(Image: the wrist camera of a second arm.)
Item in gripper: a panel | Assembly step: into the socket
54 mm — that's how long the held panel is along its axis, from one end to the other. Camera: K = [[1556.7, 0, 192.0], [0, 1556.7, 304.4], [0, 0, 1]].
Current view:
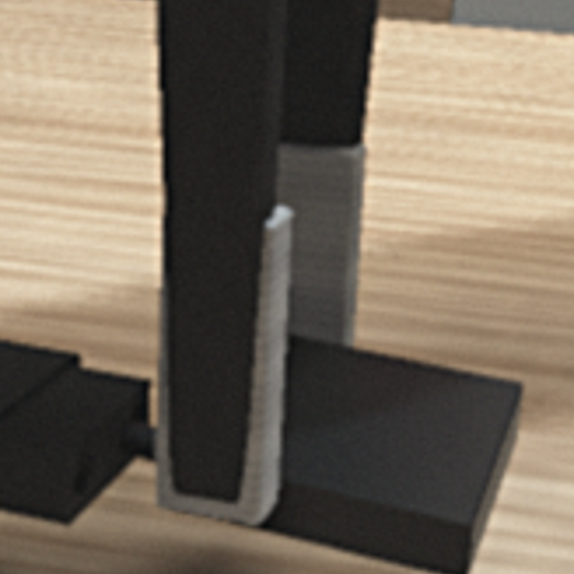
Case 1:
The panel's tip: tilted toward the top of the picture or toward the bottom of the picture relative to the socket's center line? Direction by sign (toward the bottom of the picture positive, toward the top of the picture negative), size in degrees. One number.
-2
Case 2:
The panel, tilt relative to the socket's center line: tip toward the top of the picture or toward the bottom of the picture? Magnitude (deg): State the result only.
2° up
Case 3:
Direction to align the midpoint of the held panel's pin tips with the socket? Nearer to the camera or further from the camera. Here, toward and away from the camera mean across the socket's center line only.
nearer
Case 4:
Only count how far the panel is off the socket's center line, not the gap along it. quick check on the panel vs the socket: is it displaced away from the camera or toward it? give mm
away from the camera, 11.7 mm
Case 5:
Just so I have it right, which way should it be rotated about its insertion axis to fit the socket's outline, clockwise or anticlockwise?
Clockwise
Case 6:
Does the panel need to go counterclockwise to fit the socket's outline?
No
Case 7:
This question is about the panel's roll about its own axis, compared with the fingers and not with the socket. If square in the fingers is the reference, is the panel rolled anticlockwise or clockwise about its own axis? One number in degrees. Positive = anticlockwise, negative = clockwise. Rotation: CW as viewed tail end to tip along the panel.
17
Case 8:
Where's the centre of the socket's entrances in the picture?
[111, 448]
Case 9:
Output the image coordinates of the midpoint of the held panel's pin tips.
[150, 399]
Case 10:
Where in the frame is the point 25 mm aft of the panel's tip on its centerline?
[303, 434]
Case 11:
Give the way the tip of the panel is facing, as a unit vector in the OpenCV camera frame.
[-0.93, -0.19, 0.32]
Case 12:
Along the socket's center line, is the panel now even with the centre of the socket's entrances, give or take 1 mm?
yes
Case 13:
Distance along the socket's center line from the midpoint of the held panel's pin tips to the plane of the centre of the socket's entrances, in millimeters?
0.5 mm
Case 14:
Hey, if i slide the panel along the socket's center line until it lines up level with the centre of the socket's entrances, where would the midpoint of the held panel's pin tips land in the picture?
[147, 398]
